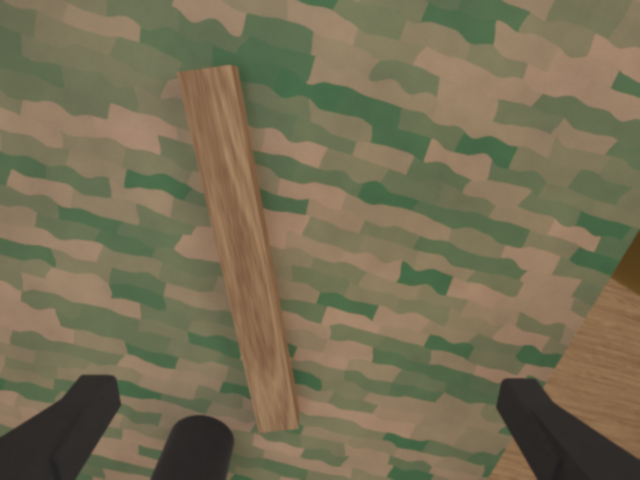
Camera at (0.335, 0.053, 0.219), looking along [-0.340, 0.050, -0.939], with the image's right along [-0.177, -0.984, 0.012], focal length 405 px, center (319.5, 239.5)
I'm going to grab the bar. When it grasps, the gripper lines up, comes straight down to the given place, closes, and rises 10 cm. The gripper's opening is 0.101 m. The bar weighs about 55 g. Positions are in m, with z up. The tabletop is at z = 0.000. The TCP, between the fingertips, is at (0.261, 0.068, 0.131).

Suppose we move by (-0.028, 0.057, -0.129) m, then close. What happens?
It's held firmly, and lifts cleanly.

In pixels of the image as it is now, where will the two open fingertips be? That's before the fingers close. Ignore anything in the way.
(141, 292) and (311, 294)

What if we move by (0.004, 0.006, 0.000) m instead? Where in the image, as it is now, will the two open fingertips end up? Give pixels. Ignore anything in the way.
(93, 380) and (476, 383)

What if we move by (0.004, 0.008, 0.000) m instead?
(83, 383) and (465, 386)

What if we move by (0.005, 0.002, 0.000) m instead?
(104, 376) and (488, 379)
